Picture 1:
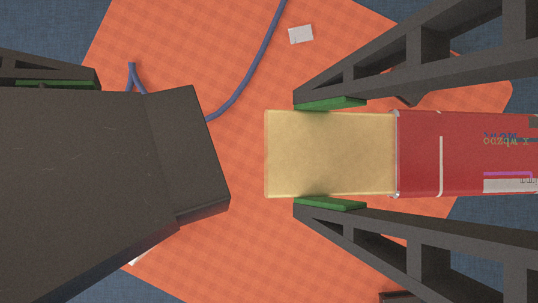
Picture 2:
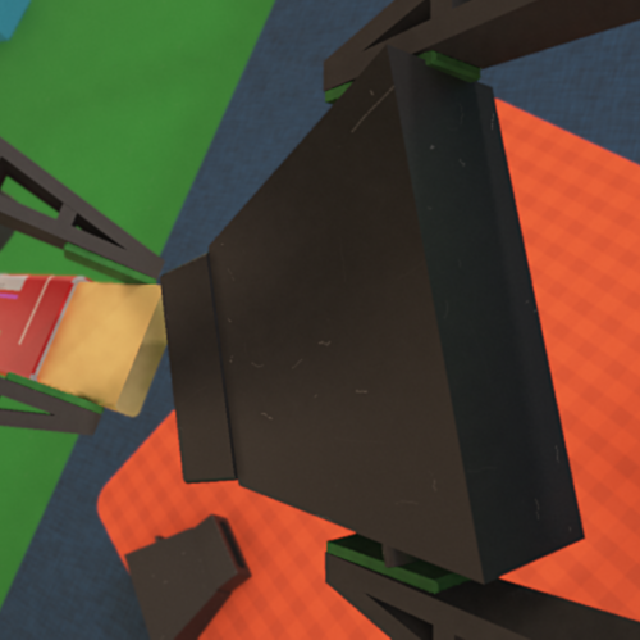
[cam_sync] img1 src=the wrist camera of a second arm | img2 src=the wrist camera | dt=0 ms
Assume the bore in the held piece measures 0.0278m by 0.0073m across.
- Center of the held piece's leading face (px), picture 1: (210, 147)
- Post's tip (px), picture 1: (266, 153)
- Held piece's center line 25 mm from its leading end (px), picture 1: (119, 172)
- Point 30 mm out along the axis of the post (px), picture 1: (157, 153)
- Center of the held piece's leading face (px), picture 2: (206, 374)
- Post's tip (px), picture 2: (151, 350)
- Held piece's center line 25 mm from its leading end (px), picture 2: (303, 348)
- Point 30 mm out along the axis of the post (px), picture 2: (244, 368)
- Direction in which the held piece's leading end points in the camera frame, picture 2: [-0.65, 0.22, 0.73]
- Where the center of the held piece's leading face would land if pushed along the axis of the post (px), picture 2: (162, 364)
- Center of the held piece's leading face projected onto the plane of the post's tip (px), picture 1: (263, 148)

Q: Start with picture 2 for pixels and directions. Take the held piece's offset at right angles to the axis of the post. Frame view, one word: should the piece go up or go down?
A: up

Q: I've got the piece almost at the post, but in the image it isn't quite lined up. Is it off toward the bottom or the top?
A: bottom

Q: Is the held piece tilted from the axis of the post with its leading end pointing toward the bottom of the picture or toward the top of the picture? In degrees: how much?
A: 16° down

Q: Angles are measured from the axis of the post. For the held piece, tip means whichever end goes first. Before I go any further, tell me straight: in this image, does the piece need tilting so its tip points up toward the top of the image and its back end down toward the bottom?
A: Yes

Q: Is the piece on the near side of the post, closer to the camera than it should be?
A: No

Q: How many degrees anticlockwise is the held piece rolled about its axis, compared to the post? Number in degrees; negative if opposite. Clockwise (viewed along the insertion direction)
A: 23

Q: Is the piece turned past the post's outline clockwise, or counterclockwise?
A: counterclockwise

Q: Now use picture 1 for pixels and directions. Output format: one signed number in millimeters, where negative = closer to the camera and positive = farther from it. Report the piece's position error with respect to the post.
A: 3.4

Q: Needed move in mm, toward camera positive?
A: 3.4 mm
